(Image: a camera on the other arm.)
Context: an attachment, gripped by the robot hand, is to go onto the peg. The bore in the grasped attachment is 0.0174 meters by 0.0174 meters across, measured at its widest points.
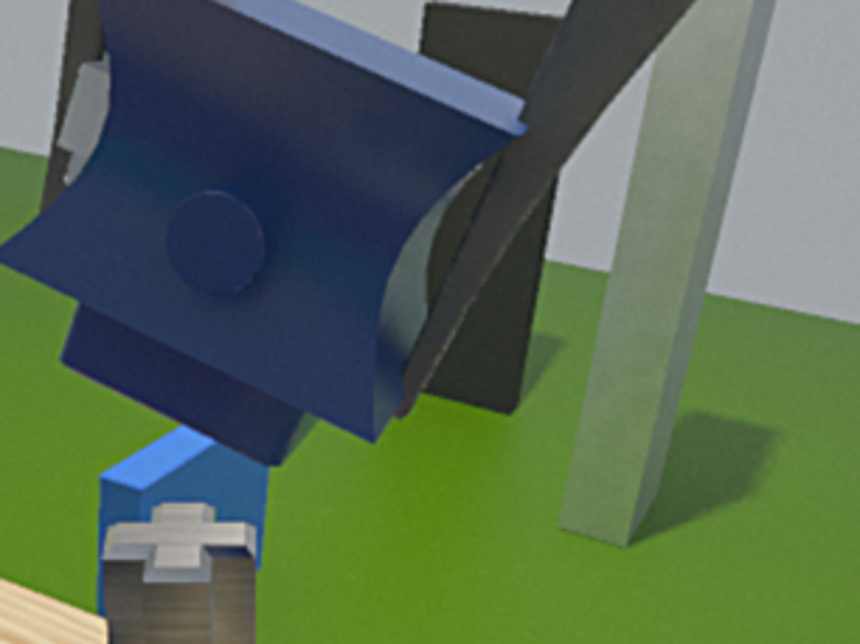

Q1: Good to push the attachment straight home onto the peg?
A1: Not yet. Tilt the attachment's back end 21 degrees left, pivoting on its leading end. Roll it 18 degrees counterclockwise, as seen from its back end. Move the attachment 3 mm left and 4 mm away from the camera. Then slide it straight on.
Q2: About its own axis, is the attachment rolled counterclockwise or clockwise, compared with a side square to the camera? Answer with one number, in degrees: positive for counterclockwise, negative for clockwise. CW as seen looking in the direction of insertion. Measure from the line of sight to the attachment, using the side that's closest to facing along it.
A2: -12
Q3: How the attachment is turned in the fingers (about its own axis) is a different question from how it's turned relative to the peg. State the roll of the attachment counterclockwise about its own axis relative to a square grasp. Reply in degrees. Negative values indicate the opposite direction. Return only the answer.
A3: 0
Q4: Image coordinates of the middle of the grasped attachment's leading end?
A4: (203,384)
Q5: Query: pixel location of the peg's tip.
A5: (180,533)
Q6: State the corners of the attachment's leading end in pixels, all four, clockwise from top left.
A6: (51,362), (144,311), (334,403), (276,473)
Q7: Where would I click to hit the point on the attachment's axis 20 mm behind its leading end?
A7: (278,193)
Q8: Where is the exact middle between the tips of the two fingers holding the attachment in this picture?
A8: (221,327)
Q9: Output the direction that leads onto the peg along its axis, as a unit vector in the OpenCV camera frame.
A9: [0.00, 0.90, 0.43]
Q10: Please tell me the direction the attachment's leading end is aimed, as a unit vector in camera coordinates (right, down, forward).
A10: [-0.36, 0.84, 0.41]
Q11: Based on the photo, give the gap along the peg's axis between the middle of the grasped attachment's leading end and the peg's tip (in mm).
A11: 18
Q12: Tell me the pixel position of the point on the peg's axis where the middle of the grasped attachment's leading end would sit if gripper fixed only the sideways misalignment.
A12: (174,372)
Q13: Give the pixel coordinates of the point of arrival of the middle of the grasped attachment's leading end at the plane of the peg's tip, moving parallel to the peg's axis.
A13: (207,549)
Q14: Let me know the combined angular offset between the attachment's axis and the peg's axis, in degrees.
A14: 21
